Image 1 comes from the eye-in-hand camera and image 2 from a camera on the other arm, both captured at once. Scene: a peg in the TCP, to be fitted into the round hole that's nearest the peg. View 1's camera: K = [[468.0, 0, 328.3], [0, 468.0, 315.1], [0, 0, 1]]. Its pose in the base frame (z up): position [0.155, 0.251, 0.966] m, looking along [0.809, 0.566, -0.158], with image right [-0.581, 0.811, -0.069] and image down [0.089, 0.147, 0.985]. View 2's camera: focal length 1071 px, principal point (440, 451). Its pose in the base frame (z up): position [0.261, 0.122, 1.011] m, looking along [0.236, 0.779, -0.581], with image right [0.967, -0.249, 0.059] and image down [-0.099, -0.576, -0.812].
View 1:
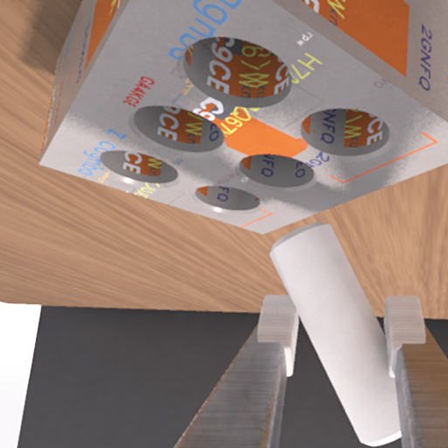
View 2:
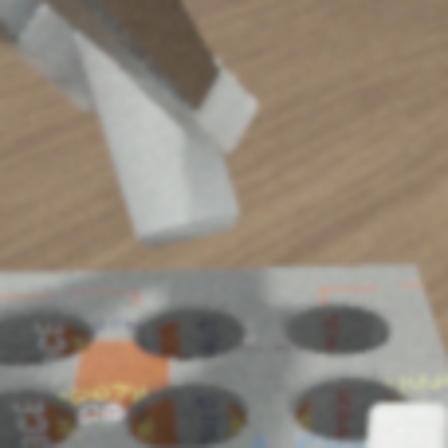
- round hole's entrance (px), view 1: (276, 174)
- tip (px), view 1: (297, 235)
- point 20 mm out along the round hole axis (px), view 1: (270, 243)
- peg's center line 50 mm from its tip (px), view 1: (373, 390)
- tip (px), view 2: (191, 236)
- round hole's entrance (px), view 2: (190, 329)
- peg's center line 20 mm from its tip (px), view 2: (160, 131)
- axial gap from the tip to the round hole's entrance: 14.8 mm
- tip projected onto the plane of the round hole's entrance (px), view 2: (197, 305)
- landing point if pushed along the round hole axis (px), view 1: (301, 187)
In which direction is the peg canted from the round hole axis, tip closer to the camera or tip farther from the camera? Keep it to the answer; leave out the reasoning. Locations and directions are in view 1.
closer
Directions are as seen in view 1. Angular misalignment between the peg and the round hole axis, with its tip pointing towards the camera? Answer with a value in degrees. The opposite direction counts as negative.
+4
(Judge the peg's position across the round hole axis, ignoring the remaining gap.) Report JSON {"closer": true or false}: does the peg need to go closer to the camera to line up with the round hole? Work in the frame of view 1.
{"closer": true}
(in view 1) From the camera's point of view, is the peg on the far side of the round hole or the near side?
The far side
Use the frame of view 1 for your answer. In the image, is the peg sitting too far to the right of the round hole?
Yes
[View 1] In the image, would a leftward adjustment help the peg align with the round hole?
Yes
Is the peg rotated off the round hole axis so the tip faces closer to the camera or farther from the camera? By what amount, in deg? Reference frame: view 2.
closer, 29 deg
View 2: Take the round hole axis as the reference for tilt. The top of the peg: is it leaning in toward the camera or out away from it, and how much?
Out away from the camera, 29 degrees
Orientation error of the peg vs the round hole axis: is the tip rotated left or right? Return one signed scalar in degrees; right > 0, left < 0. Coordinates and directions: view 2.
+12
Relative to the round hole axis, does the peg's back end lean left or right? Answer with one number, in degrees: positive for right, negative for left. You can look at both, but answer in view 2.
-12
